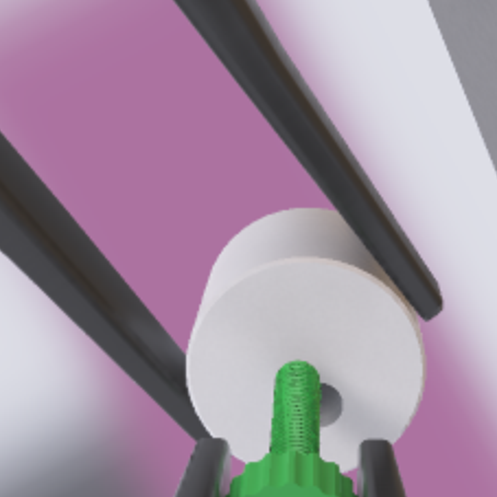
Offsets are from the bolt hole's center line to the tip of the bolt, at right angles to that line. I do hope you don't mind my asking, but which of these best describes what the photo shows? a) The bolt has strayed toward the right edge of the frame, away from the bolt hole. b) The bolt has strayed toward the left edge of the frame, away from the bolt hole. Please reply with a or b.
b
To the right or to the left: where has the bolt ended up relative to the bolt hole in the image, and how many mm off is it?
To the left, 3.7 mm
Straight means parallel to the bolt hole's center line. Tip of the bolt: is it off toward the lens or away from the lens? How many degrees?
Toward the lens, 4°
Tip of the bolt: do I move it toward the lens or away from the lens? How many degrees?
Away from the lens, 4°
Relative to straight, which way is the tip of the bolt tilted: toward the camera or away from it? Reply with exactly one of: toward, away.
toward
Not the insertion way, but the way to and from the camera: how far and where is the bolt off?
4.9 mm too close to the camera
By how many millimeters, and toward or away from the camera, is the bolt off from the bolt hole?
4.9 mm toward the camera.
